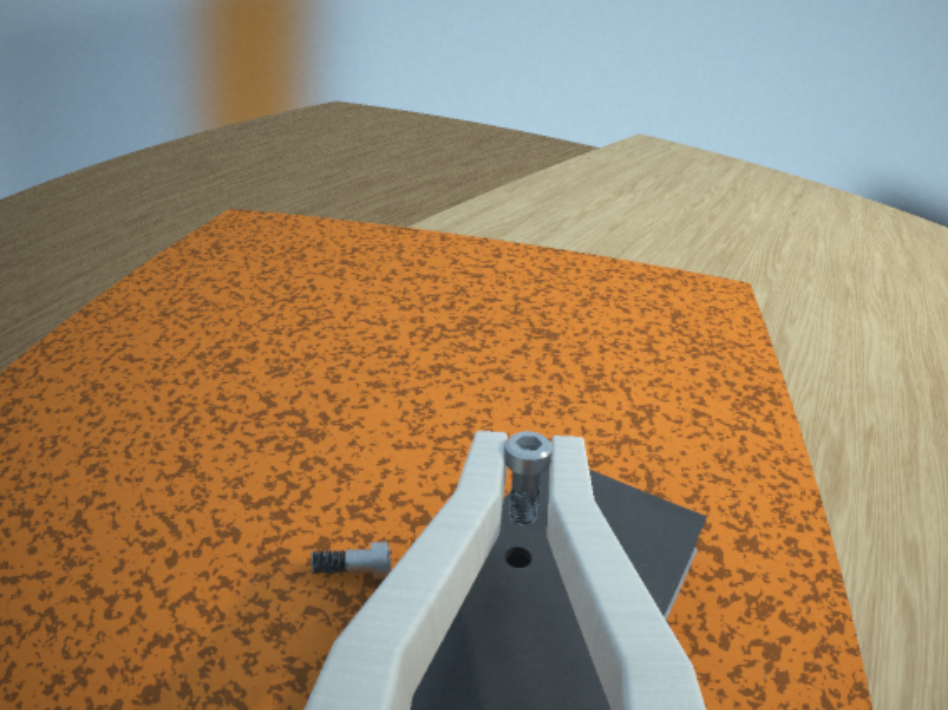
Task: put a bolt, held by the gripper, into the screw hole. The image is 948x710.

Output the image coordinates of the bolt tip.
(523, 516)
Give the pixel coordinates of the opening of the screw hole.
(518, 557)
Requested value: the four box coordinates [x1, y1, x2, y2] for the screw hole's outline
[504, 547, 532, 567]
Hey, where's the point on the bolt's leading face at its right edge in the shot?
(536, 518)
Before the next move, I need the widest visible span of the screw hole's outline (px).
27 px
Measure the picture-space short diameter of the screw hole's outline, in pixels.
21 px
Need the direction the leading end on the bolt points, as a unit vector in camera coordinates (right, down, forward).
[-0.10, 0.88, 0.47]
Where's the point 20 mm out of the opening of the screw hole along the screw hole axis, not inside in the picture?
(523, 512)
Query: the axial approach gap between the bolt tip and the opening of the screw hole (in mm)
16.6 mm
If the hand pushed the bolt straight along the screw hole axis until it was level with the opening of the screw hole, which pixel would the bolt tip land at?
(518, 553)
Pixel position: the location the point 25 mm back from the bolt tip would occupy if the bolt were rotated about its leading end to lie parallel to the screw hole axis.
(531, 451)
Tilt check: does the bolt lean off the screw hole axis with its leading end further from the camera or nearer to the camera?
Nearer
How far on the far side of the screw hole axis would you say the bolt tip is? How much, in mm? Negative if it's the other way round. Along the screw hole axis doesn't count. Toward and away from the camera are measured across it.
1.5
